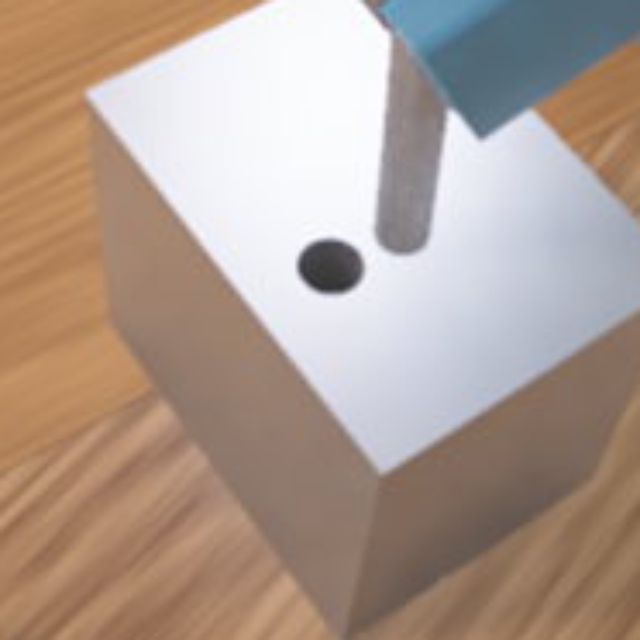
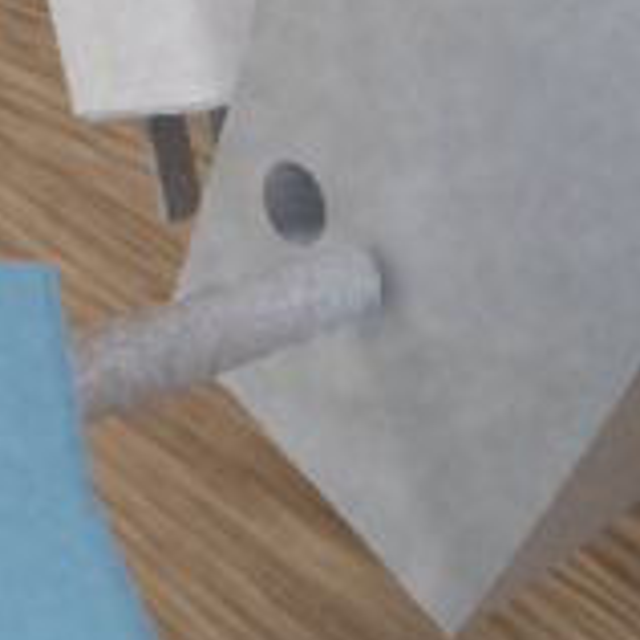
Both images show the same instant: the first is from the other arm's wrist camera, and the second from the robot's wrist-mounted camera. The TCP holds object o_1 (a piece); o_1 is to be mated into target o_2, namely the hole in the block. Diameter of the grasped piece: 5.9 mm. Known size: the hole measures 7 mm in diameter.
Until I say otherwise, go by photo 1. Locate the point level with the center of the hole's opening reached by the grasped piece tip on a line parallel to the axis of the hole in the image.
(401, 235)
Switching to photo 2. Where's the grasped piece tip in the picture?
(357, 278)
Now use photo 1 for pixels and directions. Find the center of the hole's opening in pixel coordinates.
(331, 266)
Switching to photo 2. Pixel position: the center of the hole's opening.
(294, 204)
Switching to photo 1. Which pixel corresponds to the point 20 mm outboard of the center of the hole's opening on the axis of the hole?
(345, 139)
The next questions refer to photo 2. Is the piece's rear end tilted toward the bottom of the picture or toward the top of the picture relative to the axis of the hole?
Up
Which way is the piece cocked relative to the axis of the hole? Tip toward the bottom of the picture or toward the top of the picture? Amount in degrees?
Down, 2°
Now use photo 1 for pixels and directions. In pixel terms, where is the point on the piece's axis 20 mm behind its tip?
(415, 114)
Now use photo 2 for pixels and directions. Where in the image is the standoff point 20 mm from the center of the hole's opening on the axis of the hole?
(91, 277)
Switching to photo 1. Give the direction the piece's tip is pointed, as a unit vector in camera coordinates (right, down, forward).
[0.06, 0.54, 0.84]
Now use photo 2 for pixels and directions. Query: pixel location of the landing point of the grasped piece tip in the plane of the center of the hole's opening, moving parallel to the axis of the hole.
(360, 277)
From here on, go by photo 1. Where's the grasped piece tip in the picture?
(401, 233)
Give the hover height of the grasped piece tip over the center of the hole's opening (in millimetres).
0 mm
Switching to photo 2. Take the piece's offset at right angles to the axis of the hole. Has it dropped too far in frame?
Yes
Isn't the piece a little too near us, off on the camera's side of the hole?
Yes
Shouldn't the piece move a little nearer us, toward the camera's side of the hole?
No
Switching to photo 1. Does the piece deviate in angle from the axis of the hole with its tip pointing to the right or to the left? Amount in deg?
Right, 2°
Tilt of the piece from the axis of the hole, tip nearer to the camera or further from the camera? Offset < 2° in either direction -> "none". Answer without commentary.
Further
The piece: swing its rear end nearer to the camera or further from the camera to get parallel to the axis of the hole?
Further
